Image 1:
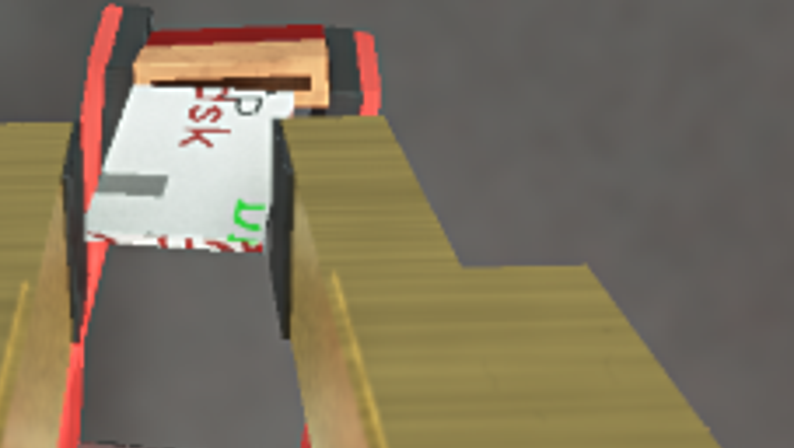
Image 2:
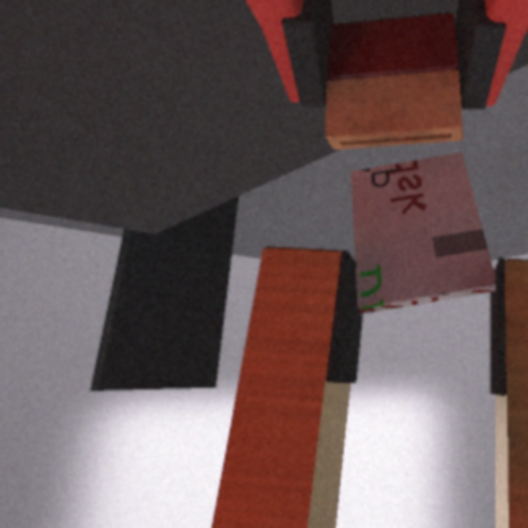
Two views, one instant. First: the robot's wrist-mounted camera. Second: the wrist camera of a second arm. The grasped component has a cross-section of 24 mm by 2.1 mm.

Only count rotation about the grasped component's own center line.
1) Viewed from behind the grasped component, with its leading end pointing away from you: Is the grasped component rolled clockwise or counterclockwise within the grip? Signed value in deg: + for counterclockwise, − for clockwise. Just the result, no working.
4

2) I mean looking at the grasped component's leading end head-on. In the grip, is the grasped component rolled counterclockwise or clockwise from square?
Clockwise
